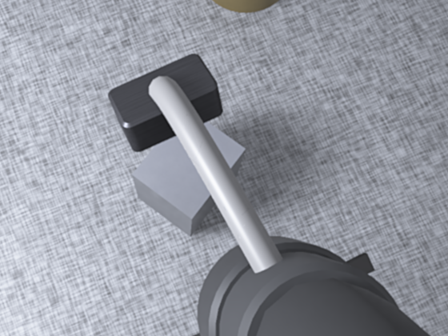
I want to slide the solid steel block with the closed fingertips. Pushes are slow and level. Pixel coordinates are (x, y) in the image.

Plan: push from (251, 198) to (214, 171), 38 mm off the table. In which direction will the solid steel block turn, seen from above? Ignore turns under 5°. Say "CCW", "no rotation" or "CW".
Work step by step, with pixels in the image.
In the image, it goes mostly left.
The center of mass is at (188, 175).
The push's line passes above the center of mass.
Pushing left, above the center of mass, turns it counterclockwise.
Answer: CCW
